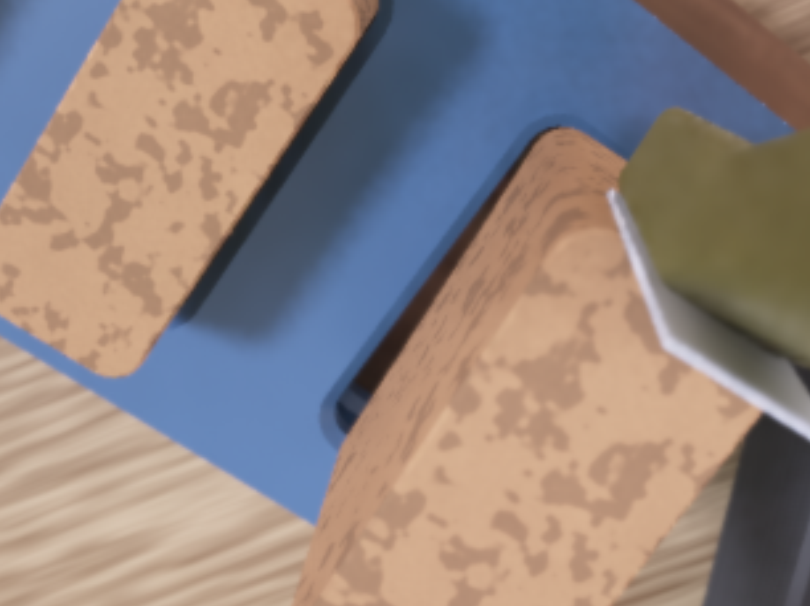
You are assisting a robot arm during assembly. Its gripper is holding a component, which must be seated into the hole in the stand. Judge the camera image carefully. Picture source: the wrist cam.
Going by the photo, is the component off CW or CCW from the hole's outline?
It's off 4° CCW.

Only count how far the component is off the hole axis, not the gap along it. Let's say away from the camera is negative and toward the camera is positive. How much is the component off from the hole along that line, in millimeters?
+3 mm

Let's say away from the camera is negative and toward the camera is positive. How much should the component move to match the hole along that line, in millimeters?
-3 mm

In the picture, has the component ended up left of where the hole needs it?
No

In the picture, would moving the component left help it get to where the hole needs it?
Yes

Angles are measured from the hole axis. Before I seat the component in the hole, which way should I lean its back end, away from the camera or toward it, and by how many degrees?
Away from the camera, by 2 degrees.

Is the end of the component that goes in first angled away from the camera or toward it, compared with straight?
away
